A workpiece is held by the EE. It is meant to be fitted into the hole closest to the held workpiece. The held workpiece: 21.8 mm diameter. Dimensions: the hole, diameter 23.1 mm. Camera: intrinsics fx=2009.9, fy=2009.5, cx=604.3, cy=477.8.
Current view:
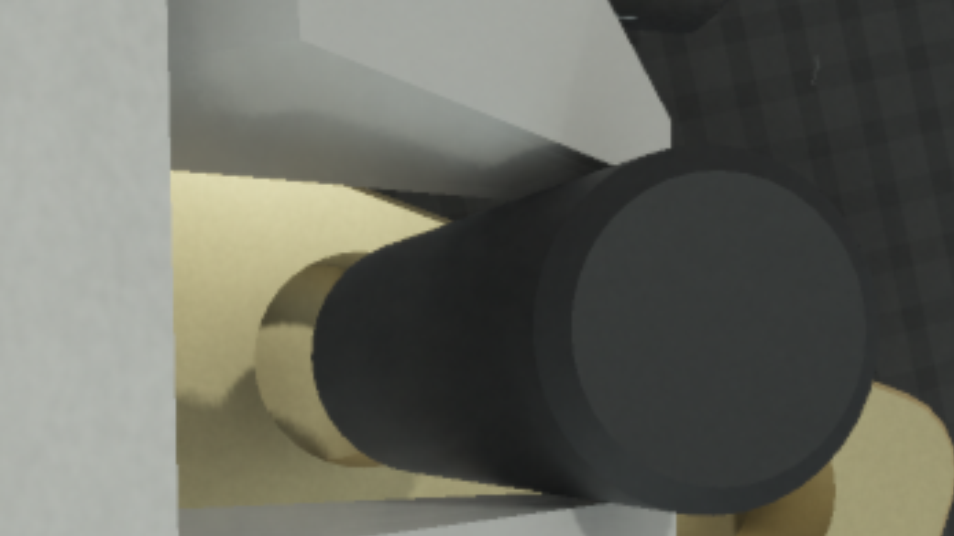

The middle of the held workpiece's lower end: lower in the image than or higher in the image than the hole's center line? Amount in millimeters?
lower, 0.1 mm
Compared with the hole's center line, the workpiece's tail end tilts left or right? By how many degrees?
0 deg
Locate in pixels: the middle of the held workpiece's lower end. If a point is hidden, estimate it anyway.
(423, 356)
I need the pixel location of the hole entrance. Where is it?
(362, 360)
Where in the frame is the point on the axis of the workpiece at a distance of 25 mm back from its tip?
(494, 350)
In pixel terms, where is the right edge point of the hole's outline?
(467, 360)
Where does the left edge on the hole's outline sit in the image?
(254, 359)
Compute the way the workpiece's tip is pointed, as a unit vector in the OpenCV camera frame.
[-0.31, -0.04, 0.95]
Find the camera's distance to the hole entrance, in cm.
21.7 cm
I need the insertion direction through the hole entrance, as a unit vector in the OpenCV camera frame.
[-0.32, -0.04, 0.95]
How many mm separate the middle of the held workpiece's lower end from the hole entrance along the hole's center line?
Unclear from nearly end-on: roughly 23 to 45 mm. A look from the side would help.
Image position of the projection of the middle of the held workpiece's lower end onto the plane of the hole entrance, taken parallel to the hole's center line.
(361, 360)
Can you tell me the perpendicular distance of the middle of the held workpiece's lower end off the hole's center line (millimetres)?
0.2 mm
